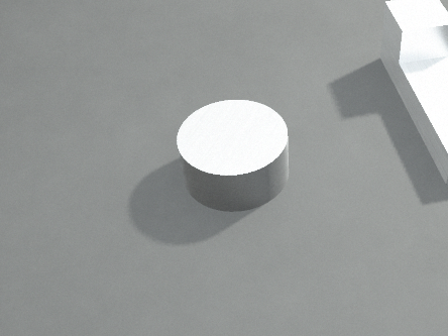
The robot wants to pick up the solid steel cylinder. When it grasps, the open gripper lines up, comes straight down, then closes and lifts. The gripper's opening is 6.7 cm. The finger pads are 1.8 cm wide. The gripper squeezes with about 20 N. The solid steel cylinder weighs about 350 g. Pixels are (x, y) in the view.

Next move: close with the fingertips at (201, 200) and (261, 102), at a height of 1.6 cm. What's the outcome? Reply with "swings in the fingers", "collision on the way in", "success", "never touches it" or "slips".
success
